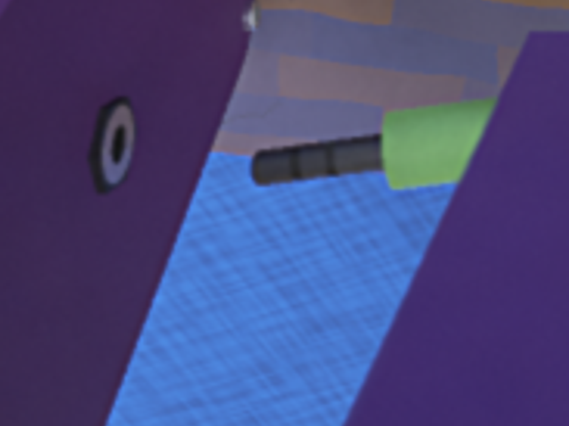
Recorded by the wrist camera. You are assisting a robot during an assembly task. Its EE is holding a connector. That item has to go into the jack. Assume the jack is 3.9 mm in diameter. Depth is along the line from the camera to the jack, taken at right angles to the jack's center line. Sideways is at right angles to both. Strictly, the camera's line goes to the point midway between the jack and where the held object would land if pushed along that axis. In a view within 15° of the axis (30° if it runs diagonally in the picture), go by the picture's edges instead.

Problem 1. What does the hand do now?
Swing the connector's rear end 7° toward the bottom of the picture and 5° to the far side, pivoting on its leading end. Shift the connector 2 mm toward the top of the picture and 3 mm to the far side. Then guide it straight in.
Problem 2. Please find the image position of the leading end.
(254, 169)
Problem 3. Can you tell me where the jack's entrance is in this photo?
(118, 144)
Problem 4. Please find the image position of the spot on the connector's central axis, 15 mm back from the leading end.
(401, 149)
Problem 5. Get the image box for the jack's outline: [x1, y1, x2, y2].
[110, 124, 125, 164]
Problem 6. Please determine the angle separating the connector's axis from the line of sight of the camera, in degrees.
70
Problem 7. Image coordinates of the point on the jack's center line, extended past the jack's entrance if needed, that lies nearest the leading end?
(264, 144)
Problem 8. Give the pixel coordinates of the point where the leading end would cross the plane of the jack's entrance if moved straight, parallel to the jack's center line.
(102, 169)
